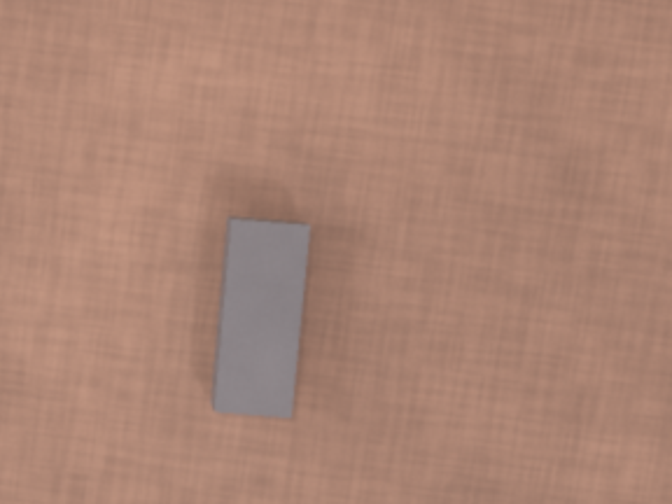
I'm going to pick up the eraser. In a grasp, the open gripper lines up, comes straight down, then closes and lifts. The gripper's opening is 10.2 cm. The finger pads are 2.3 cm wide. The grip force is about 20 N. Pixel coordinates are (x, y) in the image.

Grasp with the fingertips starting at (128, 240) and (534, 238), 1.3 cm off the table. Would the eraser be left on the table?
Yes.
